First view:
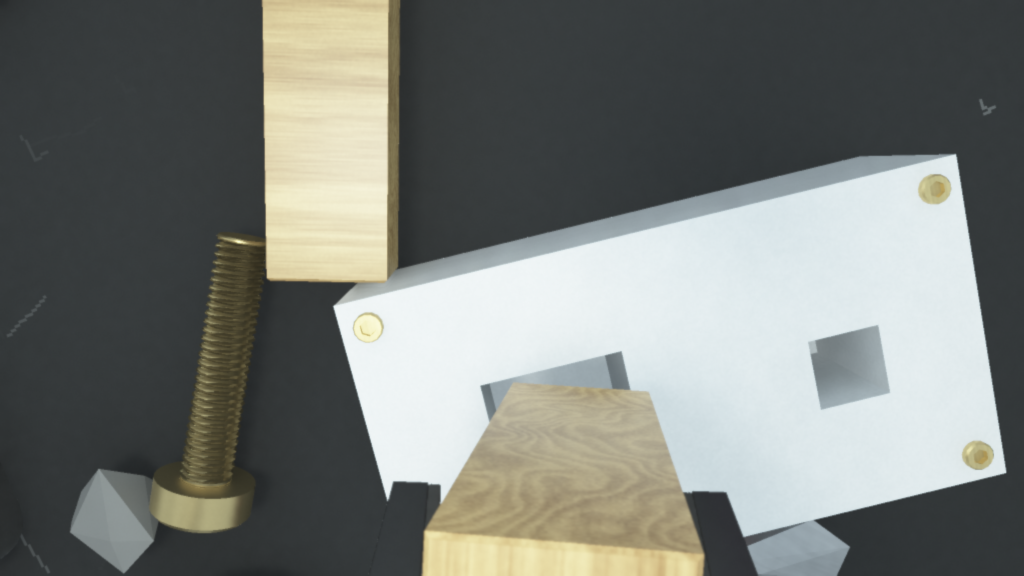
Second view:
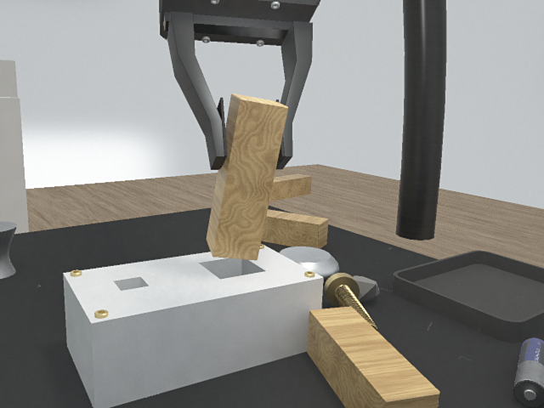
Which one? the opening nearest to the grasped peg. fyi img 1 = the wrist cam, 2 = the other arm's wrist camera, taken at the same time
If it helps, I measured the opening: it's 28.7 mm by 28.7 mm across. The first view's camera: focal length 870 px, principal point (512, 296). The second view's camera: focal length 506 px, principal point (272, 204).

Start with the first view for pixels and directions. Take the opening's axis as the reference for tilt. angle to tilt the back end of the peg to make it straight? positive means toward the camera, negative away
-7°

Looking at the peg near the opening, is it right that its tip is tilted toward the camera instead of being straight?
No

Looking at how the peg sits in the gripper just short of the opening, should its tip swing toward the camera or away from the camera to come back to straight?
Its tip should swing 7° toward the camera.

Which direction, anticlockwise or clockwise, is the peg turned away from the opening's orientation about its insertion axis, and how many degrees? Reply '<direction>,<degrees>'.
clockwise,16

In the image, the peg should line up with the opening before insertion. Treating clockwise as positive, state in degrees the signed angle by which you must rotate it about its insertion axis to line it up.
-16°

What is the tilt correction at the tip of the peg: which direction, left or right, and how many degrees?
Left, 6°

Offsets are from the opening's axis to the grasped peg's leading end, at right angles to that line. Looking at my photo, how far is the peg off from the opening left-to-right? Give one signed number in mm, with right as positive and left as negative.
+1 mm

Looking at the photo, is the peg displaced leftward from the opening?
No

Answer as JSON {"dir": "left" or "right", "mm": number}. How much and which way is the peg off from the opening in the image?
{"dir": "right", "mm": 1}
